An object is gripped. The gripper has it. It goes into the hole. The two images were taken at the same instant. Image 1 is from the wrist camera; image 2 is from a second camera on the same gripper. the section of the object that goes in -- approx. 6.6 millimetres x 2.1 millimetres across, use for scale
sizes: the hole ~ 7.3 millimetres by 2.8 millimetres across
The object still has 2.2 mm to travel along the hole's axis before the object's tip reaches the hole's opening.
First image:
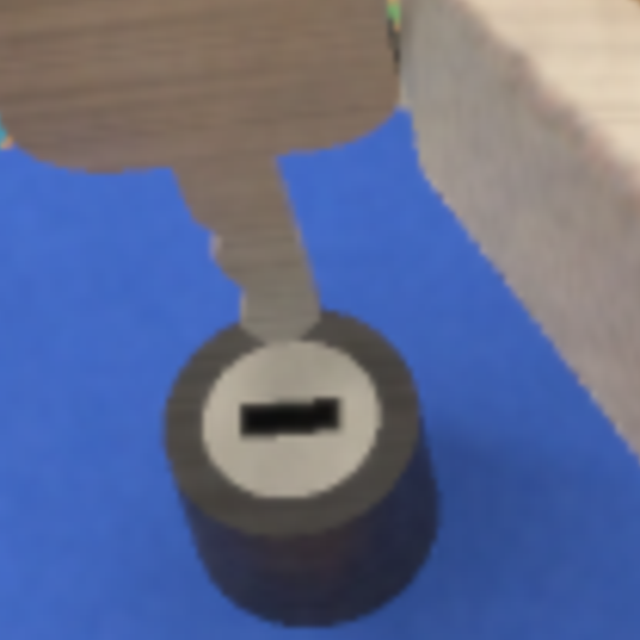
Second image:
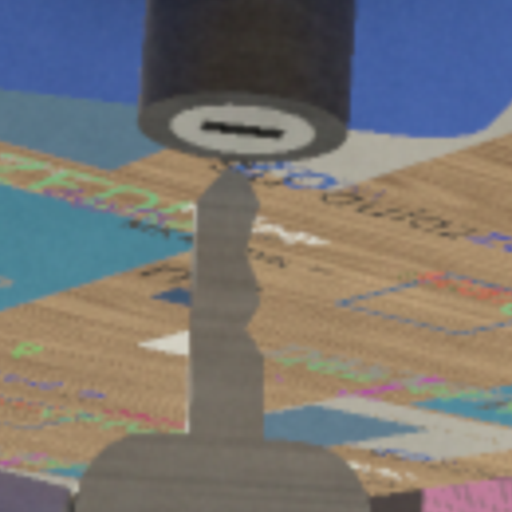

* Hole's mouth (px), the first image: (290, 418)
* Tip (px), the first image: (280, 331)
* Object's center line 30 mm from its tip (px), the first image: (201, 93)
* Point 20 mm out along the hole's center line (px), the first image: (249, 264)
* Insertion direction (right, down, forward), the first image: [0.16, 0.63, 0.76]
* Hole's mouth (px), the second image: (242, 129)
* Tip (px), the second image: (232, 174)
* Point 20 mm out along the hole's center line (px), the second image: (227, 353)
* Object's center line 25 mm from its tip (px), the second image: (224, 446)
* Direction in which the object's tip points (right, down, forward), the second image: [0.03, -0.99, 0.17]
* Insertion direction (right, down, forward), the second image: [0.07, -0.99, 0.15]
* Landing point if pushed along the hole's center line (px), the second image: (234, 150)
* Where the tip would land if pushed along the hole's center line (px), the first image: (285, 347)
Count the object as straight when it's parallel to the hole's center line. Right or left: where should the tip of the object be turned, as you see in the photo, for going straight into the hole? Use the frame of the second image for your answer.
right
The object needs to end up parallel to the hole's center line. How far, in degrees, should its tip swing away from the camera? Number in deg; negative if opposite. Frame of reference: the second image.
-1
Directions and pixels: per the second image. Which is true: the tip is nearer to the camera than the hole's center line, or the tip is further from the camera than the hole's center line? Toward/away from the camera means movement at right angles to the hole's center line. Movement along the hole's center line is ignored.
Further
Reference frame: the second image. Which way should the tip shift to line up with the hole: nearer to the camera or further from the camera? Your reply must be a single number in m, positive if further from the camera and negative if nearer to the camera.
-0.0058
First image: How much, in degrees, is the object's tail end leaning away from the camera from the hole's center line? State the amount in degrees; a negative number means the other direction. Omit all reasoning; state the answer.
-1
